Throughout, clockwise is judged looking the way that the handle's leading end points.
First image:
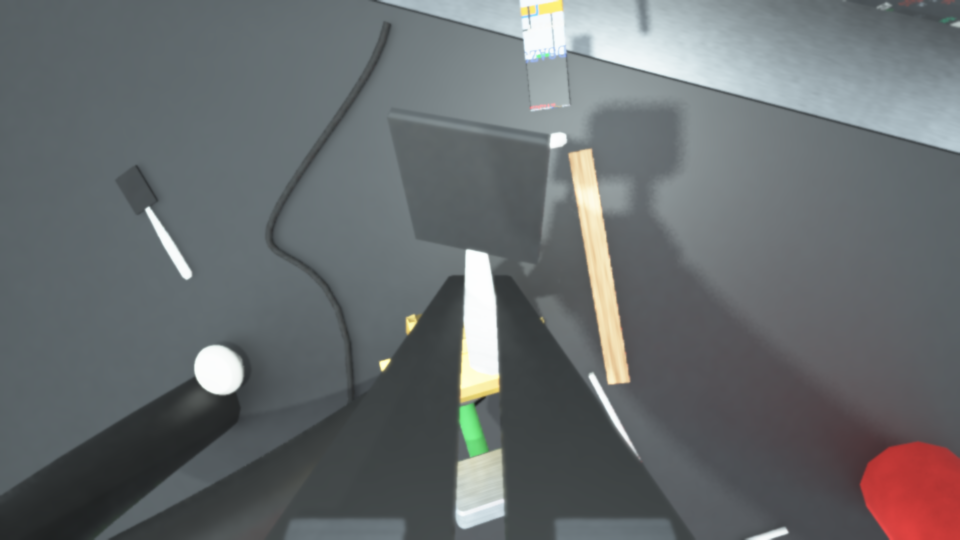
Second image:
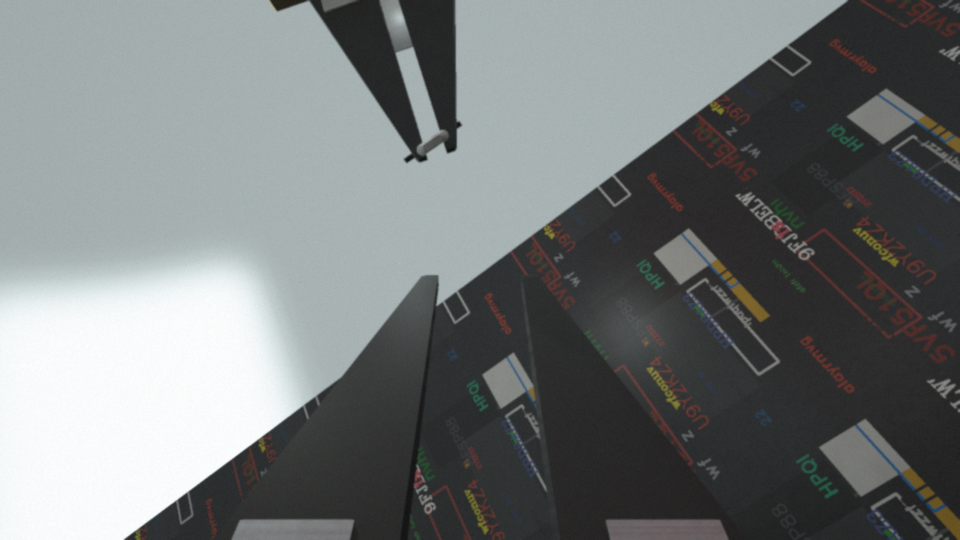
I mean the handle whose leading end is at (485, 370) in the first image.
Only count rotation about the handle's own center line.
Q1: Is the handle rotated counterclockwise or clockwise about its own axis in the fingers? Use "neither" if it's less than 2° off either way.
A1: clockwise
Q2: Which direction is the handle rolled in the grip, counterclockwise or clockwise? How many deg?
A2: clockwise, 15.6°
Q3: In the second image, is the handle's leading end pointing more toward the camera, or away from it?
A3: toward
